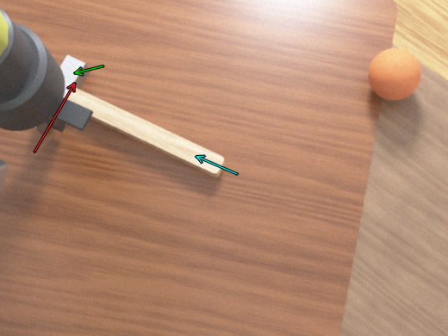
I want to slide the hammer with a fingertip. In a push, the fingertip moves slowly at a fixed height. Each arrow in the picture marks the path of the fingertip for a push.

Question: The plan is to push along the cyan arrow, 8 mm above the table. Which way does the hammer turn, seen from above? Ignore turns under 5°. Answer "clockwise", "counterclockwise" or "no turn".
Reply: no turn
